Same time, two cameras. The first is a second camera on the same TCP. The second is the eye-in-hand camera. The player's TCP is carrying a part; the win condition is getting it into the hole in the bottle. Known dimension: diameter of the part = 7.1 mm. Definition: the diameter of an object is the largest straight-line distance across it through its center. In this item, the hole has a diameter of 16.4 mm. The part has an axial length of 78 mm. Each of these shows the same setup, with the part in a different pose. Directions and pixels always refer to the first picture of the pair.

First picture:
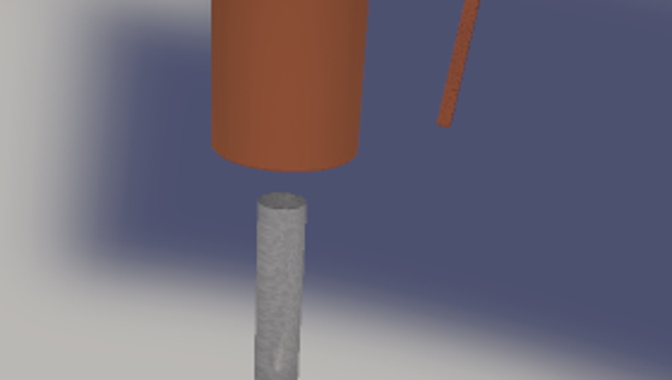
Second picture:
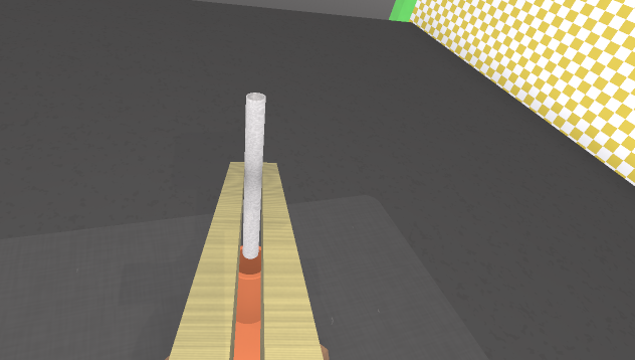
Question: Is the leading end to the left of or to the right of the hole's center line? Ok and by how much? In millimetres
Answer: Left, 0.2 mm

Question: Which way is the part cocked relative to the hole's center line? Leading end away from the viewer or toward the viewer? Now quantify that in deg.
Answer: 0°

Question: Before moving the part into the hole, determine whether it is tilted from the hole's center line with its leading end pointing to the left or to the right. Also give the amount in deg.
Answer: 0°

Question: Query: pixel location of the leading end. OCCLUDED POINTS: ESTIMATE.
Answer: (282, 200)

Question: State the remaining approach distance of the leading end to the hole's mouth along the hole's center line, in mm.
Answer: 7.2 mm

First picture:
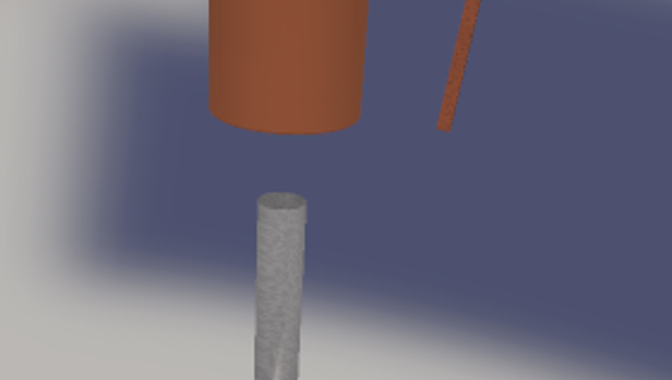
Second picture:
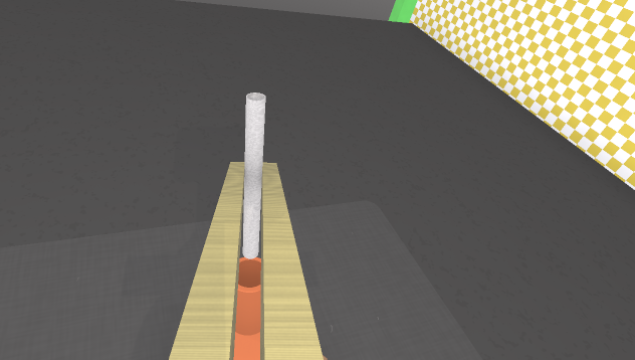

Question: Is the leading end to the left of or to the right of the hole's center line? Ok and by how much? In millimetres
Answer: 0.0 mm

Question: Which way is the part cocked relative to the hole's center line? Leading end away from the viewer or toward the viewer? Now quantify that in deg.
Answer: 0°

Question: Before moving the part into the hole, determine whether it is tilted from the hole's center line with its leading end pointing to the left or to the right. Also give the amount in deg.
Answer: 0°

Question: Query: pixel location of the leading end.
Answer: (282, 200)

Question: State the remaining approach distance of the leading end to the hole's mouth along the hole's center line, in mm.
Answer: 13.0 mm

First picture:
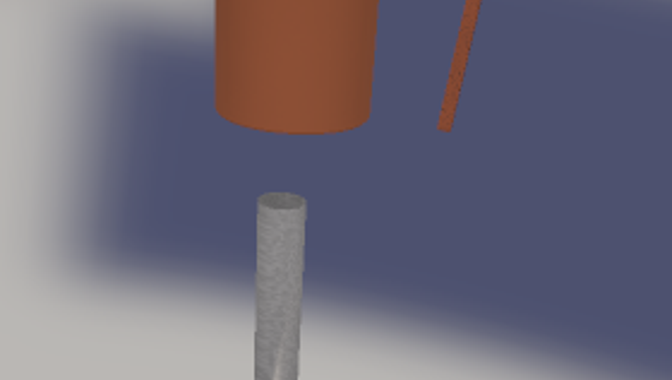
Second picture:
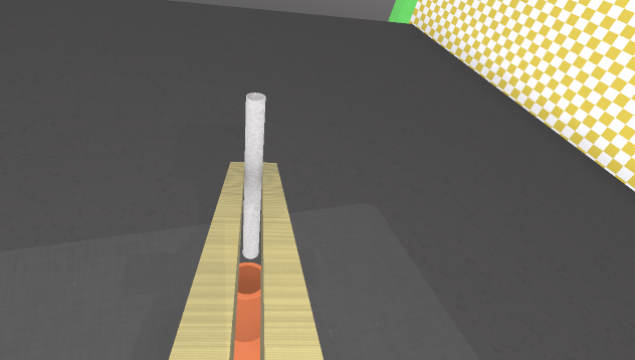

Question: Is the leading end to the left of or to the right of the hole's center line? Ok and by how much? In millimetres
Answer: Left, 1.1 mm

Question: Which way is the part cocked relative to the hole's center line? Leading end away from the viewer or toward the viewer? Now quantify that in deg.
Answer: 0°

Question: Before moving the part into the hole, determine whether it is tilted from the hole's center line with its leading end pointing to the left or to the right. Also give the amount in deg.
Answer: 0°

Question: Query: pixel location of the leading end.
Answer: (282, 200)

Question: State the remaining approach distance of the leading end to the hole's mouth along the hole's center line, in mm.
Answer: 14.0 mm

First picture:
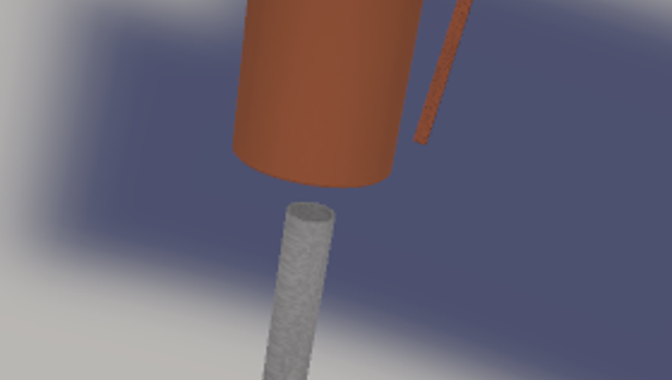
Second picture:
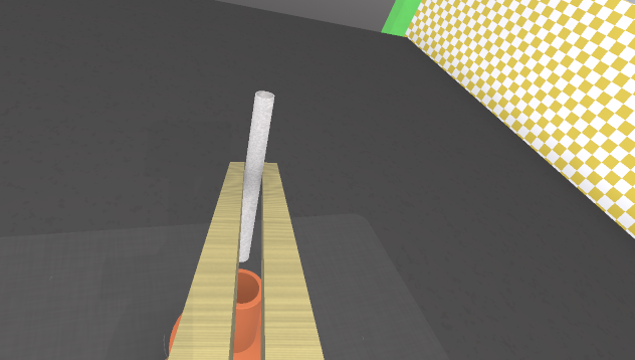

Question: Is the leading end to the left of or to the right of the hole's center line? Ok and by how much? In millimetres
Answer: Right, 0.9 mm

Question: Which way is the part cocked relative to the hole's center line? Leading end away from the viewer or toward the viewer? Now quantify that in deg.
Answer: Toward, 3°

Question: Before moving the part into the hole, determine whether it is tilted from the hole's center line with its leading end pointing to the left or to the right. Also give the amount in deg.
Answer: Right, 1°

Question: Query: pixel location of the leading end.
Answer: (311, 212)

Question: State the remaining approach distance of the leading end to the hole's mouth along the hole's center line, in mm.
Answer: 10.5 mm
